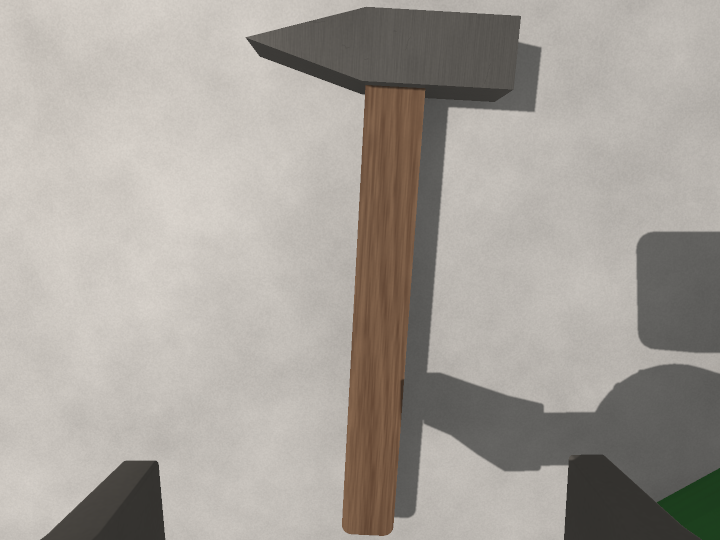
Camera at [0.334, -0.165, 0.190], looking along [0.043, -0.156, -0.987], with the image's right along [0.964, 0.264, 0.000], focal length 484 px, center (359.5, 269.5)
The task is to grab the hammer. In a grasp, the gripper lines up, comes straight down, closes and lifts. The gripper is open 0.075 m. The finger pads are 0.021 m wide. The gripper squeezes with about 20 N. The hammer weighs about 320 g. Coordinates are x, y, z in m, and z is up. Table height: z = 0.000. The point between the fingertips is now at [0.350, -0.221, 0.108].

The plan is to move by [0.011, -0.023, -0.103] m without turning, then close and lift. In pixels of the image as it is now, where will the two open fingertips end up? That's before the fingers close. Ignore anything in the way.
[280, 401] and [465, 399]

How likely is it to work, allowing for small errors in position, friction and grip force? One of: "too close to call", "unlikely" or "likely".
too close to call
